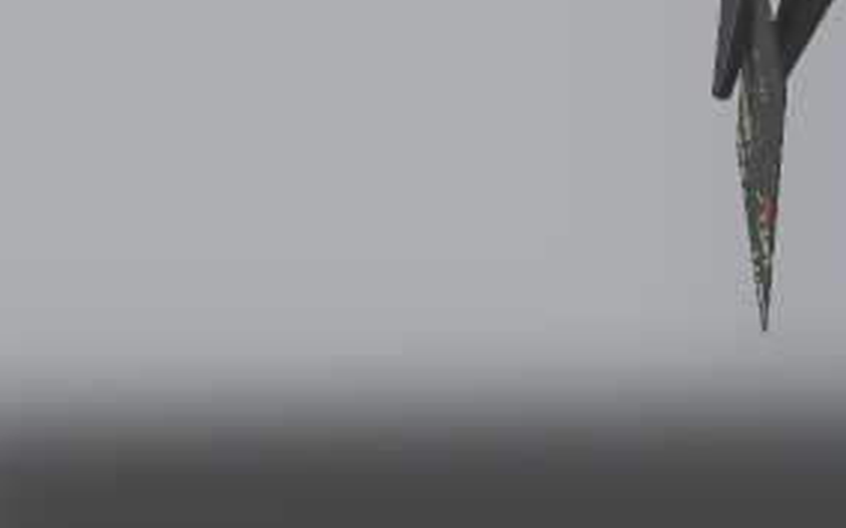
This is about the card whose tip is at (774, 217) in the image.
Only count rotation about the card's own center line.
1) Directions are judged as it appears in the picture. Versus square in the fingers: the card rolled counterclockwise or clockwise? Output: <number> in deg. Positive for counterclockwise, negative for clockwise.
22
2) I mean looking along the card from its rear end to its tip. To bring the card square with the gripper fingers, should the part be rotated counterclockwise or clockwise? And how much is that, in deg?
Counterclockwise, 22°
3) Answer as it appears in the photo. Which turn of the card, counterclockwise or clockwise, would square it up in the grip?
Clockwise
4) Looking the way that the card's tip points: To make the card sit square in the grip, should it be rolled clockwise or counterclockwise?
Counterclockwise
